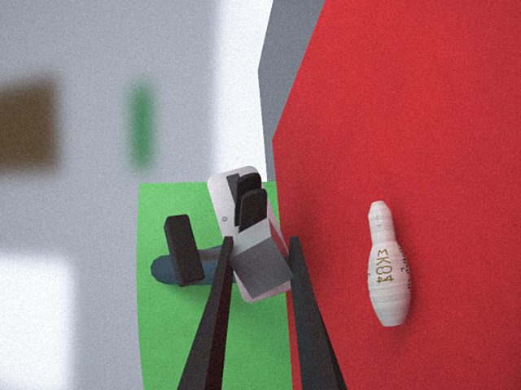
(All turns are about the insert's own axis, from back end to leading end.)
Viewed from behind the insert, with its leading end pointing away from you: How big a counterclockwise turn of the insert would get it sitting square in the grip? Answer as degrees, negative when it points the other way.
-30

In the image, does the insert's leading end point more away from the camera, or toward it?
away
